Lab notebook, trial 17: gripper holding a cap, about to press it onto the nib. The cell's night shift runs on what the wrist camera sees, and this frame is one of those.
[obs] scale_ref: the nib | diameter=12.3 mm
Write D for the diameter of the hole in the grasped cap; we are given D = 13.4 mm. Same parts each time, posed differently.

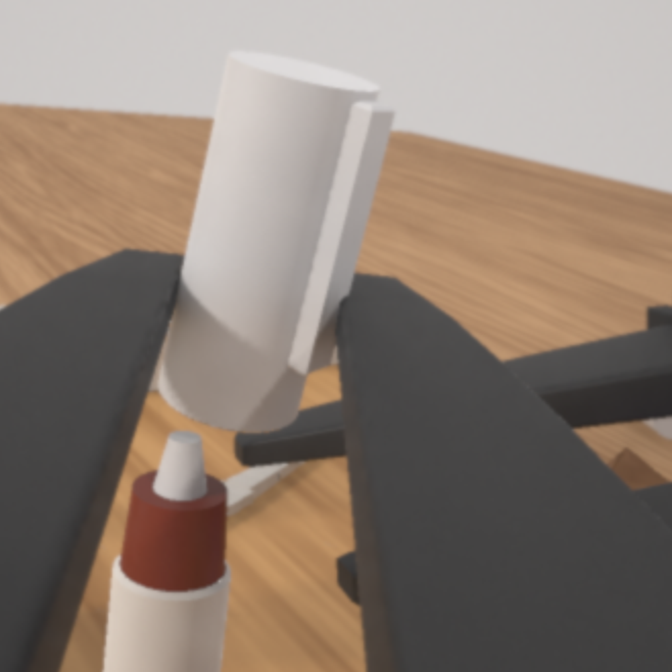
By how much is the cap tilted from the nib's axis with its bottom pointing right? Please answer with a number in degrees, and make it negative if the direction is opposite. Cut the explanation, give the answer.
-7
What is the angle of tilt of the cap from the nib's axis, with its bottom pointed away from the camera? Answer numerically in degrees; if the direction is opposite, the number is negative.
+6
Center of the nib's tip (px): (185, 436)
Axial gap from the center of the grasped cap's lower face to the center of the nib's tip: 3.9 mm

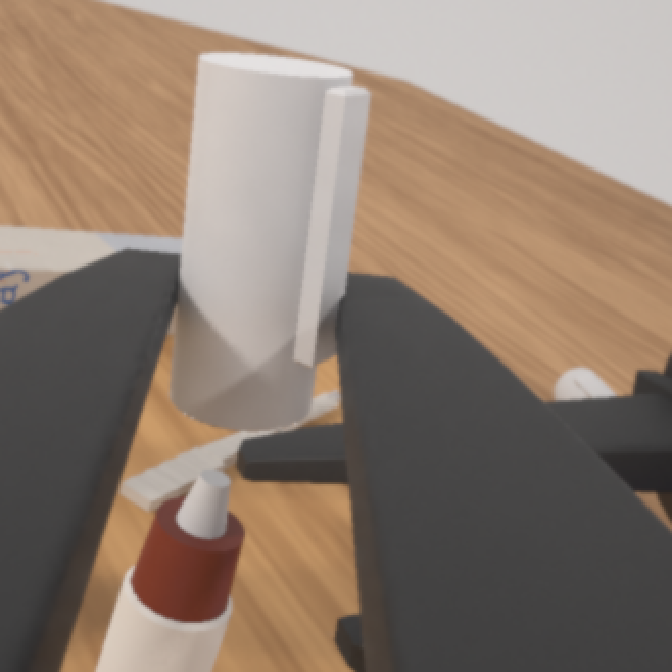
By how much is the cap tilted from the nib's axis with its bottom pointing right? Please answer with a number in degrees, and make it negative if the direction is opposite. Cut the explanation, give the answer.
+11
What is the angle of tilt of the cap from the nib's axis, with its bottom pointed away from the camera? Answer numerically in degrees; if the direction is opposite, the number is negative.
+1
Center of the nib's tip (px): (215, 478)
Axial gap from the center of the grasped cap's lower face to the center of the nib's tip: 10.4 mm

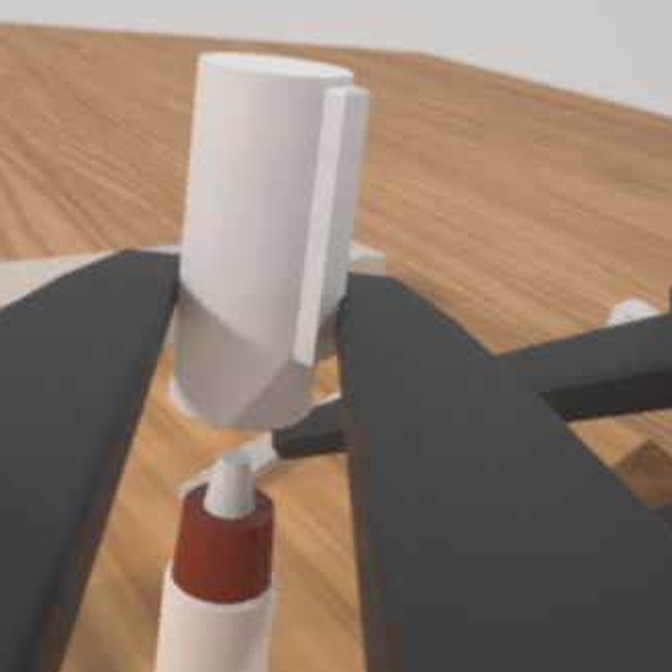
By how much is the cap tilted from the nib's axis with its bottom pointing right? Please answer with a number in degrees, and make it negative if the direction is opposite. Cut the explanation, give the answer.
0
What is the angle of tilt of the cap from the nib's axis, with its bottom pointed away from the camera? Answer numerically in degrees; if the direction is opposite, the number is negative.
0
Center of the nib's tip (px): (234, 457)
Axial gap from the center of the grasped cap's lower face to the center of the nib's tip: 7.4 mm

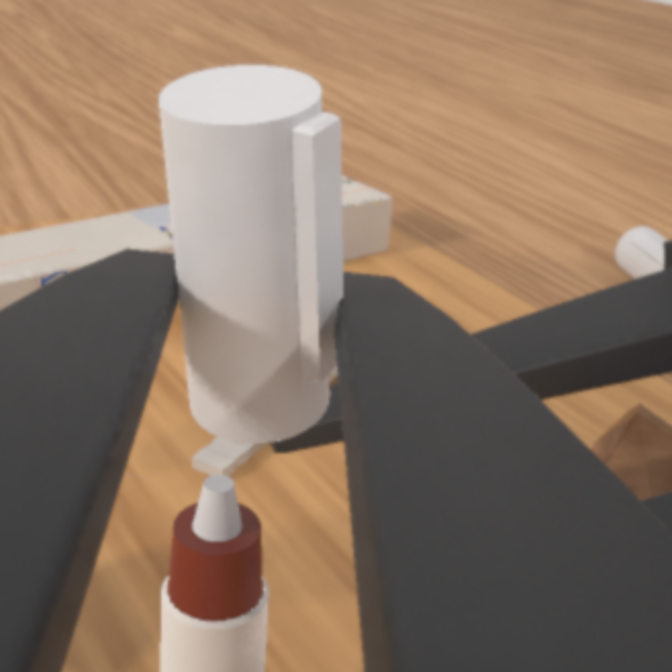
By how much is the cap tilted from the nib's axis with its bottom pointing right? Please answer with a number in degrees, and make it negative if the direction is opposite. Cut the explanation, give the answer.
+5
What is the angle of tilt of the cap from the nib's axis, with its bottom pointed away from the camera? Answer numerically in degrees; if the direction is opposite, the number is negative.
+8
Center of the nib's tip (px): (218, 483)
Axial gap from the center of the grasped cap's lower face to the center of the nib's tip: 11.8 mm

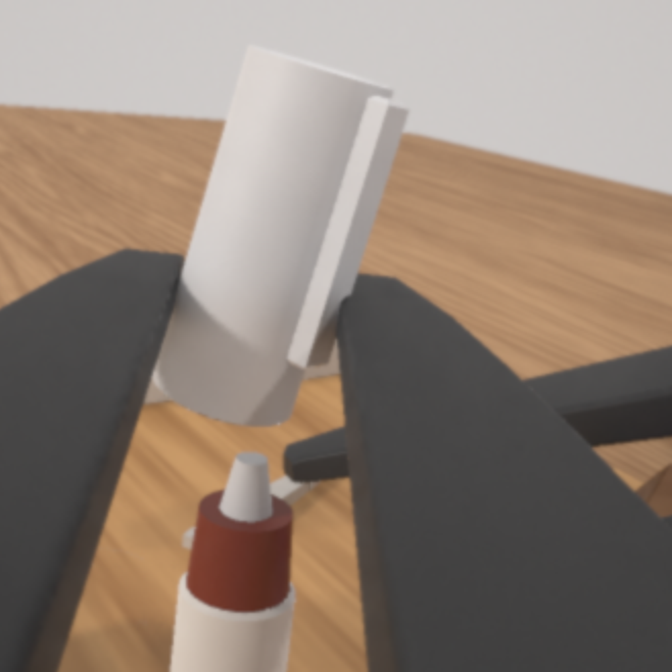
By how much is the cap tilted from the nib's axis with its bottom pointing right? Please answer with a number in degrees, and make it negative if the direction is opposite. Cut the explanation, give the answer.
-11
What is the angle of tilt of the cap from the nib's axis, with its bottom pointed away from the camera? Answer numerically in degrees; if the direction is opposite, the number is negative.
+1
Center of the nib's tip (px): (251, 458)
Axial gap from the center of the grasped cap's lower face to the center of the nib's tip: 6.7 mm

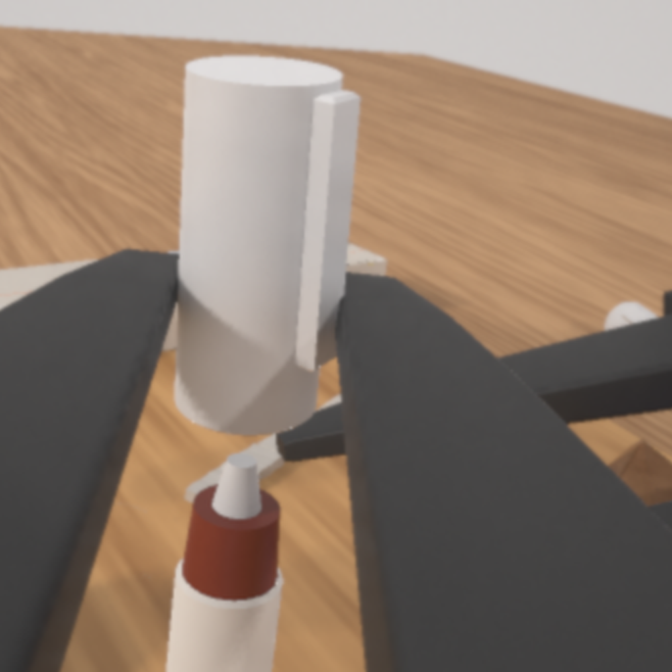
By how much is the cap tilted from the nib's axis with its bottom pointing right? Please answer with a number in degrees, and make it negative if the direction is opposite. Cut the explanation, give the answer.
+3
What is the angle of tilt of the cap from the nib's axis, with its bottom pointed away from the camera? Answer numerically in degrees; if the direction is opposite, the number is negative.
+4
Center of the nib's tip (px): (241, 460)
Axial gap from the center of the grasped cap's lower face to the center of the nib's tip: 10.1 mm

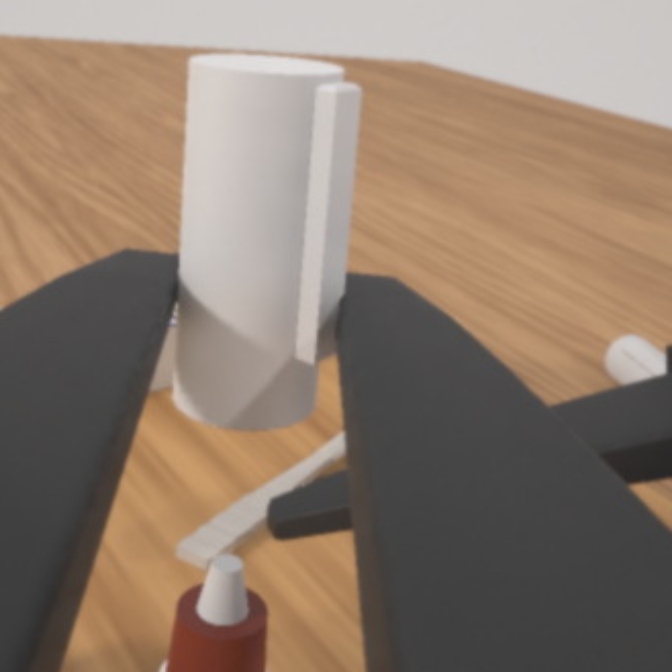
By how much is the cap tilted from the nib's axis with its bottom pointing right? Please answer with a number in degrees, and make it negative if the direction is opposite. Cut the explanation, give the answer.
+2
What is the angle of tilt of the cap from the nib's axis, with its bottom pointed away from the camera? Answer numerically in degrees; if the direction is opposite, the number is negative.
0
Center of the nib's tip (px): (227, 563)
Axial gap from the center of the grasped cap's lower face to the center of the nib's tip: 19.9 mm

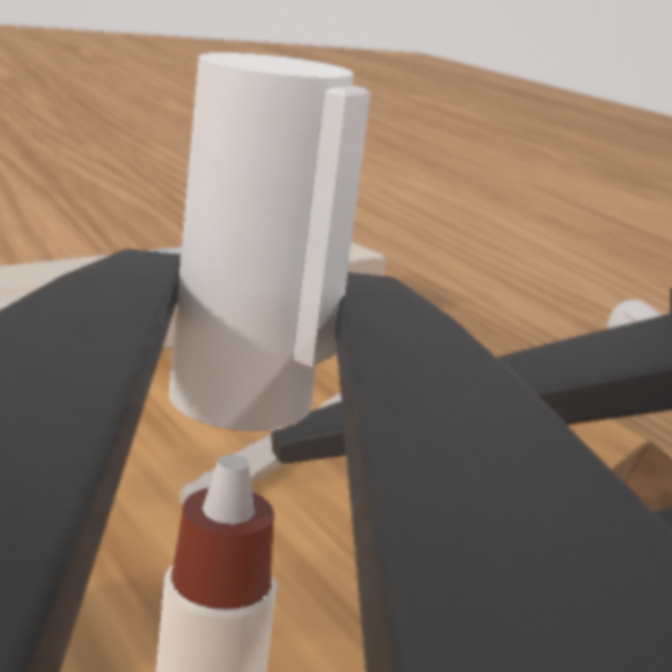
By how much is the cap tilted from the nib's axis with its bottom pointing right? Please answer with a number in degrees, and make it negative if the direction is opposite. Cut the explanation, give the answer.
0
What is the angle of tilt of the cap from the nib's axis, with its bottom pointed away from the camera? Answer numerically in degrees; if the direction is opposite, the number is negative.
0
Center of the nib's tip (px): (233, 462)
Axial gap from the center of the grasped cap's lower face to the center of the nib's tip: 8.1 mm
